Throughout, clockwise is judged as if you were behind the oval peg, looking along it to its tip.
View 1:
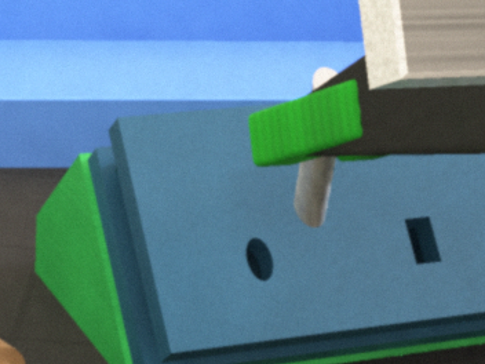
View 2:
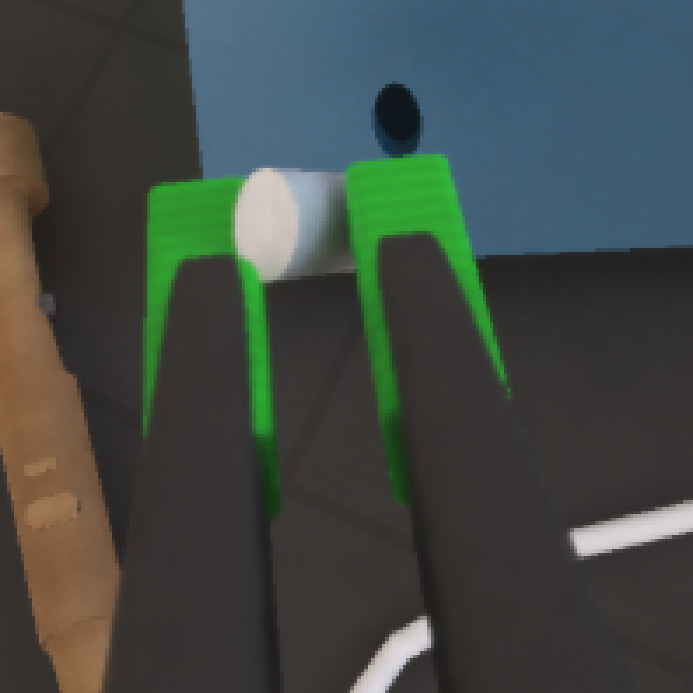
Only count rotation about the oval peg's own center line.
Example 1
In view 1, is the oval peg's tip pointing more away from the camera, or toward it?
away
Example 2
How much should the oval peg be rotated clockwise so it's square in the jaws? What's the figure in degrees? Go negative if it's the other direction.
-8
